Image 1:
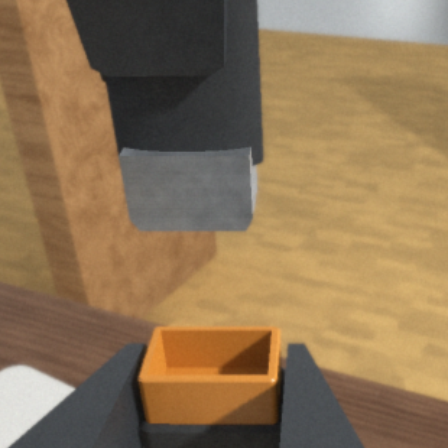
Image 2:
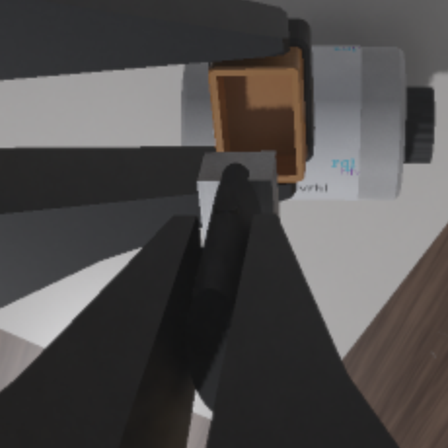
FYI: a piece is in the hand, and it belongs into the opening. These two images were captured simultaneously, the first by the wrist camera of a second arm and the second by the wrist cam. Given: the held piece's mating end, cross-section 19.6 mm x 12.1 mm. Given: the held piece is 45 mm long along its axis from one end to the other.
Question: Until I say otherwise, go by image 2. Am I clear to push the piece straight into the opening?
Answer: Yes. It's lined up and straight, so guide it straight in.
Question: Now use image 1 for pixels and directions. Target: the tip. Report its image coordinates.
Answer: (197, 217)
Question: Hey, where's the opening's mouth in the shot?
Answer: (211, 351)
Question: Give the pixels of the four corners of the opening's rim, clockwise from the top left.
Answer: (160, 329), (271, 330), (268, 375), (146, 374)
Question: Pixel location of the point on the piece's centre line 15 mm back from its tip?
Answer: (187, 125)
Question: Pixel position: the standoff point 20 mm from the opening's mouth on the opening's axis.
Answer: (201, 257)
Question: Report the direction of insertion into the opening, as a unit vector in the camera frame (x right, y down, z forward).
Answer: [0.01, 0.78, 0.63]
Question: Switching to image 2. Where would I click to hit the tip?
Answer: (245, 195)
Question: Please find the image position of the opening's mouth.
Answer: (257, 127)
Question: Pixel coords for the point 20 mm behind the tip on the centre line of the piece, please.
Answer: (234, 257)
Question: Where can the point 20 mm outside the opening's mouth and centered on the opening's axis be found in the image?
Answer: (249, 174)
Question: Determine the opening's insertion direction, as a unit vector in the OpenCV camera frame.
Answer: [0.03, -0.56, 0.83]
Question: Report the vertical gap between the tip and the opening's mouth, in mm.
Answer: 27.6
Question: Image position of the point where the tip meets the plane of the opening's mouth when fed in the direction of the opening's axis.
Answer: (257, 127)
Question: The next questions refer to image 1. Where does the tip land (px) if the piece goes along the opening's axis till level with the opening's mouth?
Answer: (211, 351)
